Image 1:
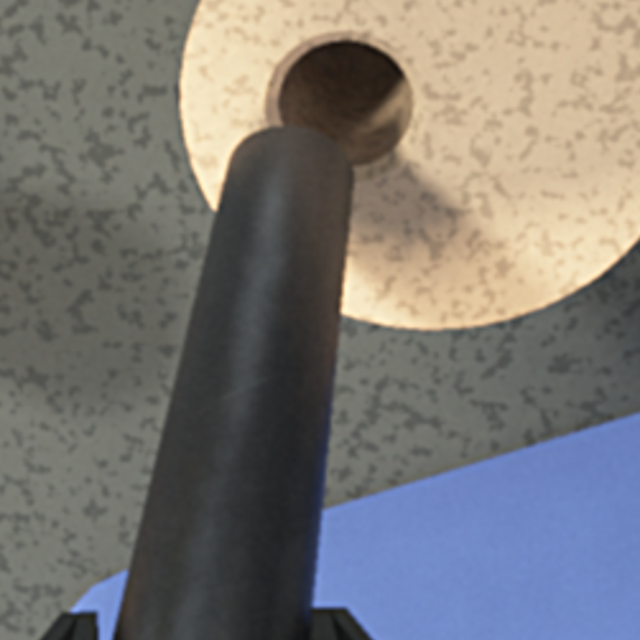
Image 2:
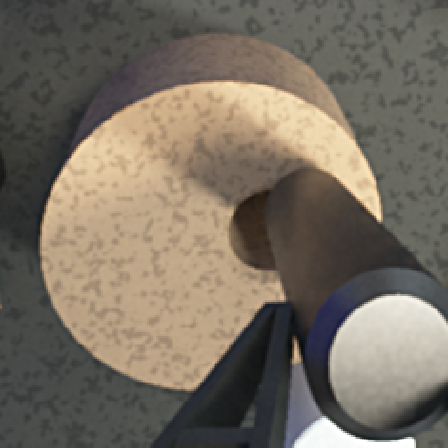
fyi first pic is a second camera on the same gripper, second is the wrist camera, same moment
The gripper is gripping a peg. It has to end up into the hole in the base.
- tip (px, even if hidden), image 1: (291, 167)
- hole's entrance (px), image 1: (344, 109)
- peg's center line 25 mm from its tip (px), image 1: (266, 314)
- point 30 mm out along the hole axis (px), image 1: (324, 212)
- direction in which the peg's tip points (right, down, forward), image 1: [0.16, -0.64, 0.75]
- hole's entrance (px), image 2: (273, 233)
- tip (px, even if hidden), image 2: (307, 210)
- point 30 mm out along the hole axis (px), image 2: (290, 329)
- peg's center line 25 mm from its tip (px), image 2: (324, 240)
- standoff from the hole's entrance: 4.5 mm
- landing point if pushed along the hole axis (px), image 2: (304, 199)
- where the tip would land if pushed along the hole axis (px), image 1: (295, 153)
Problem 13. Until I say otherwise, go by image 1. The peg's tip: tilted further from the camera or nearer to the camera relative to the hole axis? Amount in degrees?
15.3° nearer
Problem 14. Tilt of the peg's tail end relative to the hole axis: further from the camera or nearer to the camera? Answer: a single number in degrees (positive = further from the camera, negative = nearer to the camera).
+15.3
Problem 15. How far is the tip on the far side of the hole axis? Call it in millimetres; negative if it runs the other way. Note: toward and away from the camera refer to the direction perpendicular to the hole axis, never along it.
+7.2
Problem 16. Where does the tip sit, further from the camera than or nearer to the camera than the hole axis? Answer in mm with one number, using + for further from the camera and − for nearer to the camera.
+7.2
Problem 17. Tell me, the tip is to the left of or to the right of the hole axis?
left
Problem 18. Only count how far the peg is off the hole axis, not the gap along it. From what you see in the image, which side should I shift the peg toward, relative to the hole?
The right
